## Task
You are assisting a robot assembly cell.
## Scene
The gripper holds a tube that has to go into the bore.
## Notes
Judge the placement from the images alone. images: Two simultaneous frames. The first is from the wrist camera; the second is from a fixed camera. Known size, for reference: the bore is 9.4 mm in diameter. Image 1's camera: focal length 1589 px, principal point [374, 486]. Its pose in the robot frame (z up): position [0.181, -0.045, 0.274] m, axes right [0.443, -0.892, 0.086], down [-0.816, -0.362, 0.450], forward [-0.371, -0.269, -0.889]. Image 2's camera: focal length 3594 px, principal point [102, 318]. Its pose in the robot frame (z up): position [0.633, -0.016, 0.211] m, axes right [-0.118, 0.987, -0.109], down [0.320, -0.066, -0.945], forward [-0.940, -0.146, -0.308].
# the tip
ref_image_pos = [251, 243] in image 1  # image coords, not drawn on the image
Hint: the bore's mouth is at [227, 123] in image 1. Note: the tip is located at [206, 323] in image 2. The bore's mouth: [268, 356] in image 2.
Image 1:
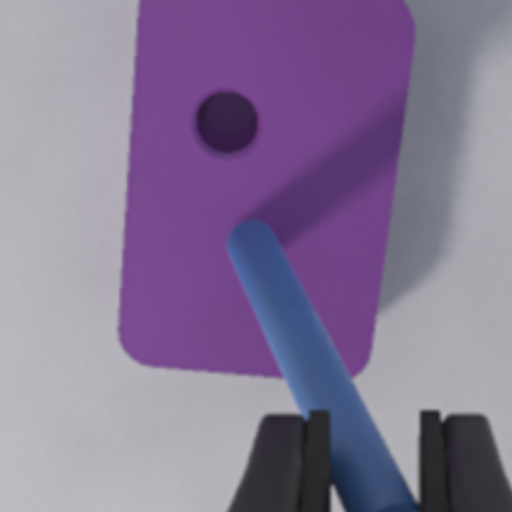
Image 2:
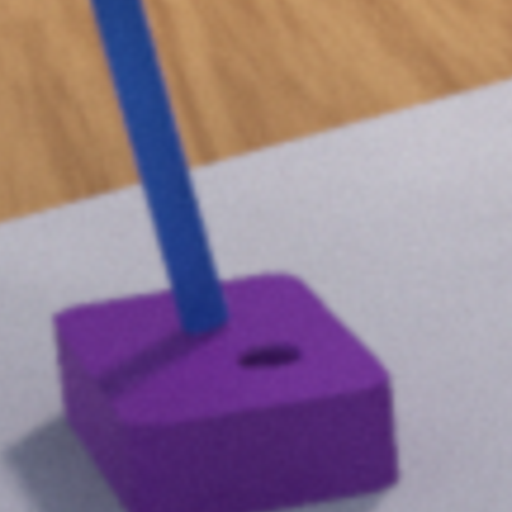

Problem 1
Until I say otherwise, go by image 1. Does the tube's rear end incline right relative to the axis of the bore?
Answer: yes

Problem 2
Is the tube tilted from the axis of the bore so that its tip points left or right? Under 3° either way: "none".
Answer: left

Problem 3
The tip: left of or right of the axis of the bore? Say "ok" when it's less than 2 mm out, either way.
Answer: right

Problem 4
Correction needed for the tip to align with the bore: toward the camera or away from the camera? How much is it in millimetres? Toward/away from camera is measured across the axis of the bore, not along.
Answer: 18.4 mm toward

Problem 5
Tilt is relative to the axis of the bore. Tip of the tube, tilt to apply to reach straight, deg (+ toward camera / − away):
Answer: -2°

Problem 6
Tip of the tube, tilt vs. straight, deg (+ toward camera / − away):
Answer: 2°
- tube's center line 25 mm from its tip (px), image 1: [281, 305]
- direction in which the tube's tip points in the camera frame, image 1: [-0.24, -0.48, 0.85]
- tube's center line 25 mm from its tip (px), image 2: [164, 172]
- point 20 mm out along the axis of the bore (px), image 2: [255, 228]
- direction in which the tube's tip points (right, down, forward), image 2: [0.26, 0.91, 0.31]
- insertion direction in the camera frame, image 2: [0.11, 0.95, 0.31]
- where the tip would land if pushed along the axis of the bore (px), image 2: [206, 328]
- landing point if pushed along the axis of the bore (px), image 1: [251, 242]

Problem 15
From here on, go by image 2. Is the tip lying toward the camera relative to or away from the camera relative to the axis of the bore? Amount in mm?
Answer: 16.3 mm away

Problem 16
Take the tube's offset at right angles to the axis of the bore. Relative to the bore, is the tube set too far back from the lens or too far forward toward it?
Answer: Too far back from the lens, 16.3 mm.
